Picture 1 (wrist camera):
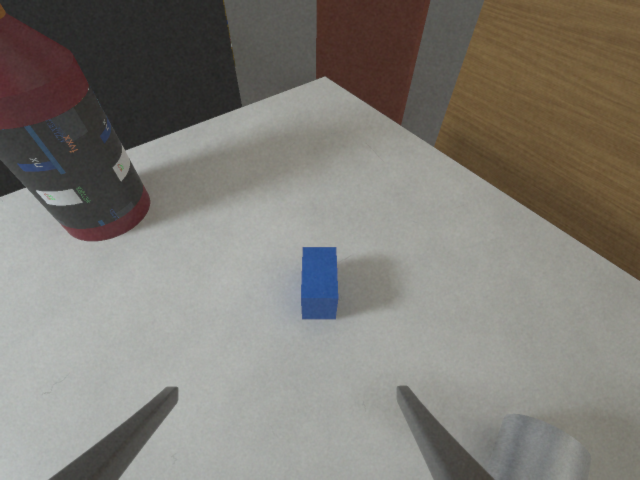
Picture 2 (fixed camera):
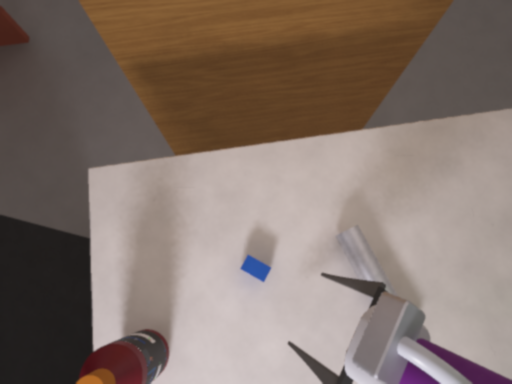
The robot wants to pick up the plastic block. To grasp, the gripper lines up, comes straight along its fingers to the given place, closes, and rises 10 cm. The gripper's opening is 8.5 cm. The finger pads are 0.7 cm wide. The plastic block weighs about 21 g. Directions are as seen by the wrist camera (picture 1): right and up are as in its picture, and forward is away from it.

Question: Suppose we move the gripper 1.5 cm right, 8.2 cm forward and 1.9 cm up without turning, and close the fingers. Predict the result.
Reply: It's held firmly, and lifts cleanly.

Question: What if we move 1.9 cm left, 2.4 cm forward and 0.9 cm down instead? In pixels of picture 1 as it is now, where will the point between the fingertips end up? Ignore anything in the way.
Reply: (253, 388)

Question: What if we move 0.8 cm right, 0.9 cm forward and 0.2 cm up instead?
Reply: (308, 377)

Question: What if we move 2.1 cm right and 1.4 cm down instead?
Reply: (342, 429)

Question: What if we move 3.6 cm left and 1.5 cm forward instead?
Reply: (209, 377)

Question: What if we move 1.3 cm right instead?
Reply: (322, 393)

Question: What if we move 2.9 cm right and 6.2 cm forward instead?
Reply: (348, 344)
